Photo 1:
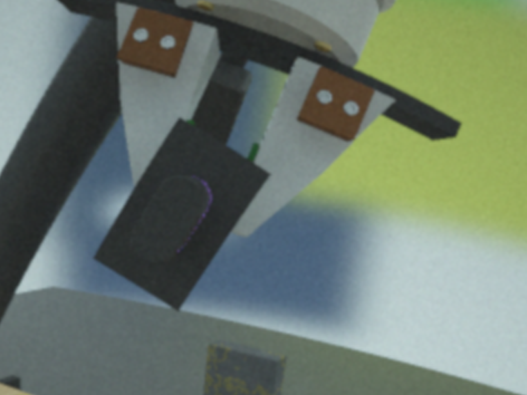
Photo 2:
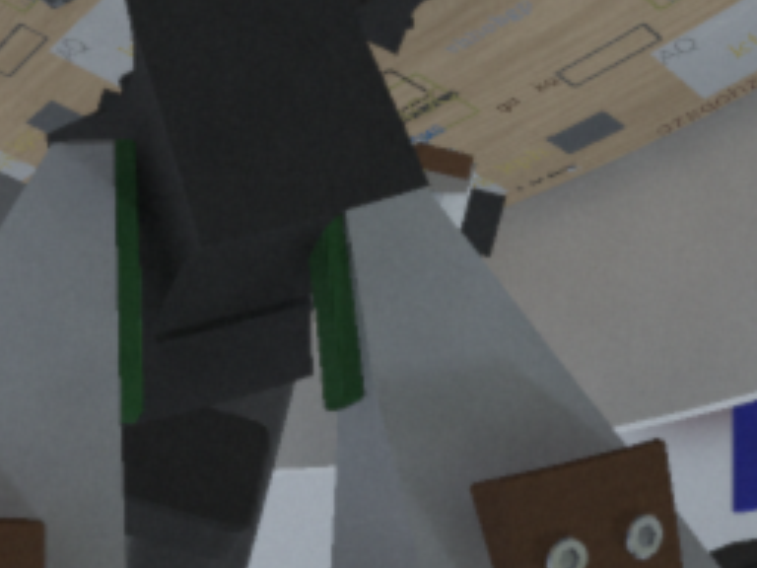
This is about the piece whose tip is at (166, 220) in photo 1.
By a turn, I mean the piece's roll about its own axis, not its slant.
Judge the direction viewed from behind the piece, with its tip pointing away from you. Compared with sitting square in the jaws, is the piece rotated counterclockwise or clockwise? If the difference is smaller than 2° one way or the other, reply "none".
Counterclockwise
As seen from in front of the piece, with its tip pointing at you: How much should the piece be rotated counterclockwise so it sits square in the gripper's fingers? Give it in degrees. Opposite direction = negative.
13
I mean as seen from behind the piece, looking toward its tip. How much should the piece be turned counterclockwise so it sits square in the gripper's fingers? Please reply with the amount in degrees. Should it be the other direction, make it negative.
-13
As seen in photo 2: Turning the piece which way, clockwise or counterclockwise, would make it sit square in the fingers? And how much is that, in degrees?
Clockwise, 13°
